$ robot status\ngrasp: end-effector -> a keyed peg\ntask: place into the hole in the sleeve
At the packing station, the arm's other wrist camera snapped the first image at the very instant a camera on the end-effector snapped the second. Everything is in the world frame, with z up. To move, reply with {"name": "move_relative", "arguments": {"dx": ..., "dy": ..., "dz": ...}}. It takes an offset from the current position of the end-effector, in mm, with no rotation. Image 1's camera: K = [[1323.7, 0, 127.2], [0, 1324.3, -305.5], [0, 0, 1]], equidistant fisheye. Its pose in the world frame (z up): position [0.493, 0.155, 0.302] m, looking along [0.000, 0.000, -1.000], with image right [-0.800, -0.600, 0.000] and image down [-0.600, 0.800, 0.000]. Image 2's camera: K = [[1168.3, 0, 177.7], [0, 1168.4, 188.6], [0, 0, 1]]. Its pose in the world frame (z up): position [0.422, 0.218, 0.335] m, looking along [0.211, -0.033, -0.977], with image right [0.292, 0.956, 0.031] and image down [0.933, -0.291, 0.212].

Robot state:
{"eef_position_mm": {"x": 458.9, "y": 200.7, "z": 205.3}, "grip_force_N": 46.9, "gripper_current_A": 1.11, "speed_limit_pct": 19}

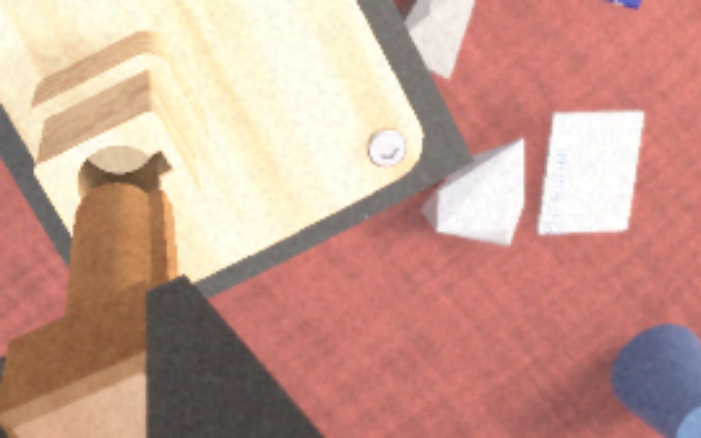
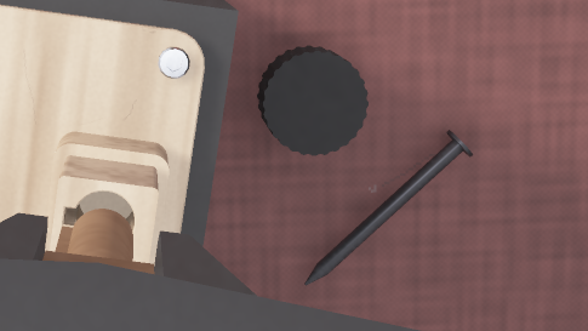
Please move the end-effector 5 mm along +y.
{"name": "move_relative", "arguments": {"dx": 0.0, "dy": 5.0, "dz": 0.0}}
